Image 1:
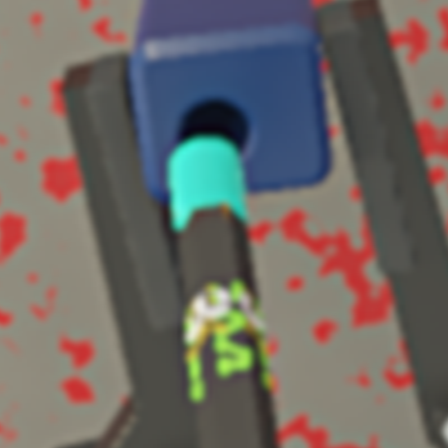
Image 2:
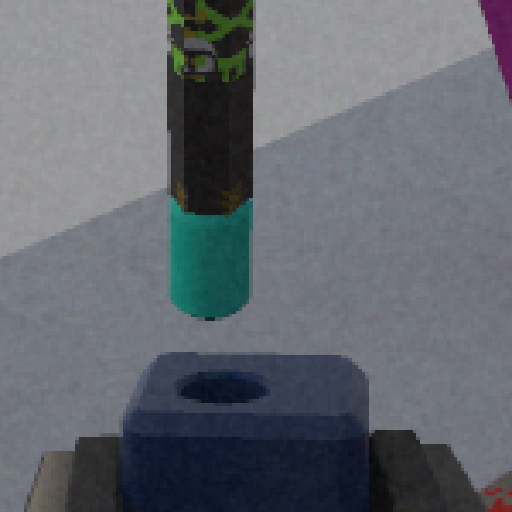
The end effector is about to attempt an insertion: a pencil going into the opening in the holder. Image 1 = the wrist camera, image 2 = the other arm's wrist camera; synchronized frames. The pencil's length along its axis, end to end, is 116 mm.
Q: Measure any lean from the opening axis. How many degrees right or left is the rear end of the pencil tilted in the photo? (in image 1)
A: 6° right.
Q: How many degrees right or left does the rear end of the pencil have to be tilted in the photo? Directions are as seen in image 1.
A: 6° left.
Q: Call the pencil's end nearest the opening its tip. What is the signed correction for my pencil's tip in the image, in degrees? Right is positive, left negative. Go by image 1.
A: 6°
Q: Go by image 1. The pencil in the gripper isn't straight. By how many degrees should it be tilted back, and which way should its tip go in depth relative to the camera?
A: 19°, tip away from the camera
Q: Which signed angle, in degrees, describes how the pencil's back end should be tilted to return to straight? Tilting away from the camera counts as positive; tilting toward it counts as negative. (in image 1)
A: -19°
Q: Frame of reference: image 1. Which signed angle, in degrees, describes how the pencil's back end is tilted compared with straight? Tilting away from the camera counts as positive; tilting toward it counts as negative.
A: +19°
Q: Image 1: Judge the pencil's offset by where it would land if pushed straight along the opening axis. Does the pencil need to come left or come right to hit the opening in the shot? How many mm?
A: Right, 1.1 mm
